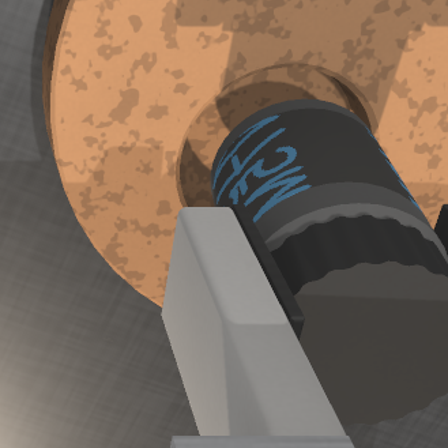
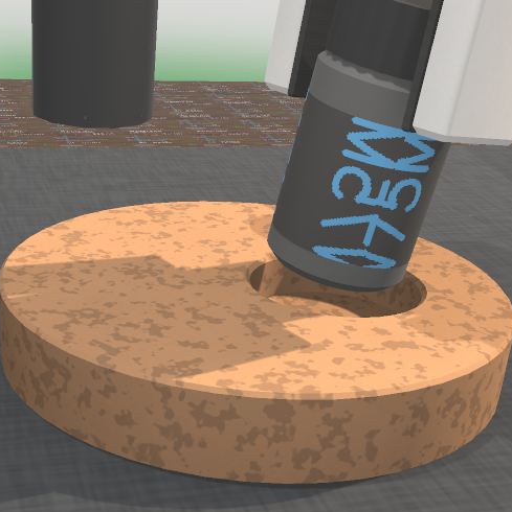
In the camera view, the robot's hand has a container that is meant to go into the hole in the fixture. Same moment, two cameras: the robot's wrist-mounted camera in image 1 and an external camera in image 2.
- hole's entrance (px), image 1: (277, 163)
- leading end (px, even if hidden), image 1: (291, 169)
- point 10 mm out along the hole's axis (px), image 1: (295, 182)
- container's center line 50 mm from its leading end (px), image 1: (360, 331)
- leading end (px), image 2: (332, 264)
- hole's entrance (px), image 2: (335, 281)
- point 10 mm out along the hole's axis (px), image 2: (341, 235)
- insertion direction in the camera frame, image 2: [-0.06, 0.89, 0.46]
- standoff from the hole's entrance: 3.2 mm
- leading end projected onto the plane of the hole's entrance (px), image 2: (330, 278)
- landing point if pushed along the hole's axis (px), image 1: (285, 163)
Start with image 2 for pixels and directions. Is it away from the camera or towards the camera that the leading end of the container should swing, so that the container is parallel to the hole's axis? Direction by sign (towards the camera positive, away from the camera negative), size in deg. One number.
+1
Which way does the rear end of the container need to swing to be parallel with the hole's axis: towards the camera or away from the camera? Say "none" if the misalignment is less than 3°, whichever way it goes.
none
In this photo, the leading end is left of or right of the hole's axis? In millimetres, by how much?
left, 1.1 mm
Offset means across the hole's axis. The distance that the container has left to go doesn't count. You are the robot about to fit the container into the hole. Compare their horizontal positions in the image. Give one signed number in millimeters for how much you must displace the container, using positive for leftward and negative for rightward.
-1.1 mm
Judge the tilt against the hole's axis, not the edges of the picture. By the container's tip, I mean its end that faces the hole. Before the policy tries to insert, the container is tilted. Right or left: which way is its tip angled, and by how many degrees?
Left, 9 degrees
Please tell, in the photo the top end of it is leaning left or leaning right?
right
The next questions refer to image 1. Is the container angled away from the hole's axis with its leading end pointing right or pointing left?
right
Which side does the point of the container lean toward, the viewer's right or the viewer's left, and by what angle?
The viewer's right, 7°
